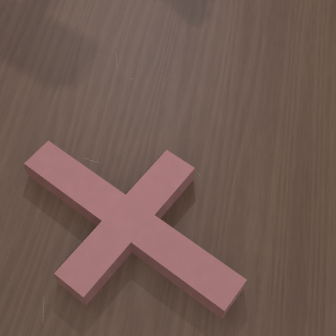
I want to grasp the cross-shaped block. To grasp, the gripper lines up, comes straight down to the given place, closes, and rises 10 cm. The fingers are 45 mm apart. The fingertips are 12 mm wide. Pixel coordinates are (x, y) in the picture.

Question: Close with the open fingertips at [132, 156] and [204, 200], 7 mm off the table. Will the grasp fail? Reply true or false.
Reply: false
